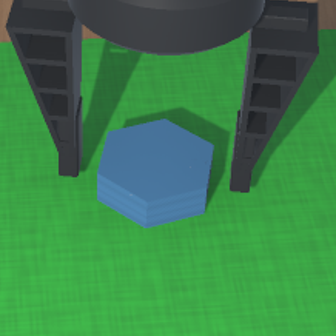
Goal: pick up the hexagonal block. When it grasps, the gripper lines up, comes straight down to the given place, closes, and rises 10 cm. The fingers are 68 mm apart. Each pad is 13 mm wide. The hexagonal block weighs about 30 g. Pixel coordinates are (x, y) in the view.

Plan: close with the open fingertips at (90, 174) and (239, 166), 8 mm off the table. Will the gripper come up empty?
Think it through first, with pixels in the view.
Way in: clear.
The fingers overlap it by 8 mm from their tips.
Width at the pads: 52 mm
Once gripped, the pads press on it about 15° from head-on.
Weight: about 30 g
Center of mass: (155, 172), 1 mm horizontally from the middle of where it's gripped
The pads can hold that.
Answer: No.
